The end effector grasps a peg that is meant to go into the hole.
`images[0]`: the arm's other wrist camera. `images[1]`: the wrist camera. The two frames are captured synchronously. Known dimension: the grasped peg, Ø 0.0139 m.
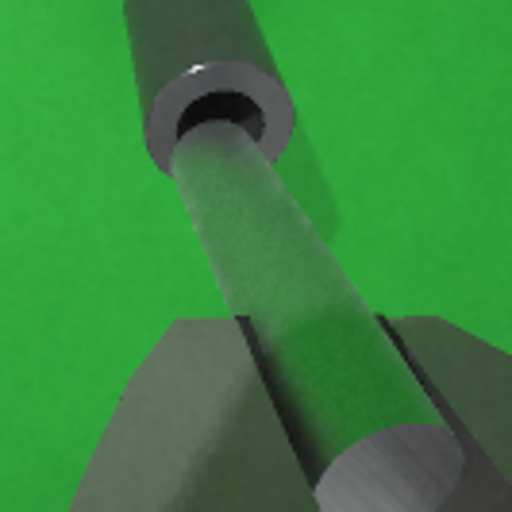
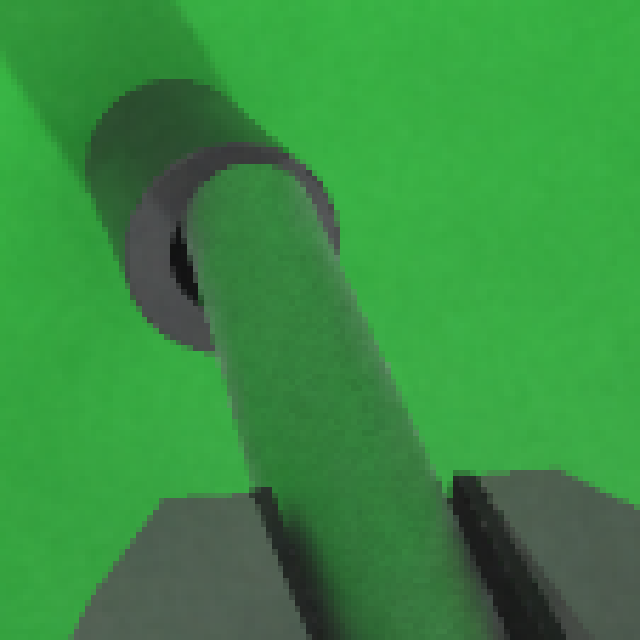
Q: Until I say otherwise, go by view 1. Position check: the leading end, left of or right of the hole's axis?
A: left
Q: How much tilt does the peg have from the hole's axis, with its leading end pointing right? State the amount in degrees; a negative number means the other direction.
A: -6
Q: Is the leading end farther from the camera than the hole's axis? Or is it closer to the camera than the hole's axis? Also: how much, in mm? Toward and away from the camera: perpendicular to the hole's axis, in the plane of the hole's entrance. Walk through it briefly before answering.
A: View 1: leading end at (214, 161), hole at (220, 129)
View 2: leading end at (248, 222), hole at (234, 251)
Let g be the gap along the axis, d the offset away from view 1's camera, and s the offset to the right in view 1
s ≈ -2.3 mm
In view 1 it looks 4.7 mm out along the axis: 0.57 g + 0.82 d + 0.01 s = 4.7
In view 2 it looks -1.6 mm out along the axis: 0.34 g - 0.92 d - 0.2 s = -1.6
Solving: g = 3.3 mm, d = 3.5 mm
Answer: 3.5 mm farther
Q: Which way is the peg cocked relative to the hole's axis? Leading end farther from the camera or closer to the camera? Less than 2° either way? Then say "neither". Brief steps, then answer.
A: If it were straight, the peg would be seen about 37° from end-on
It's seen about 25° from end-on
Its rear end leans 37 - 25 = 12° closer to the camera, so its leading end points farther from the camera
Answer: farther
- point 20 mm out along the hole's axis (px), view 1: (243, 206)
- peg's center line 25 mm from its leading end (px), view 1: (252, 231)
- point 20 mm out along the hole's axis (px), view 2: (274, 309)
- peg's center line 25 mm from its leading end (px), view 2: (295, 351)
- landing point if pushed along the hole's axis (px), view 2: (242, 214)
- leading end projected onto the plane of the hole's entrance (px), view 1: (211, 150)
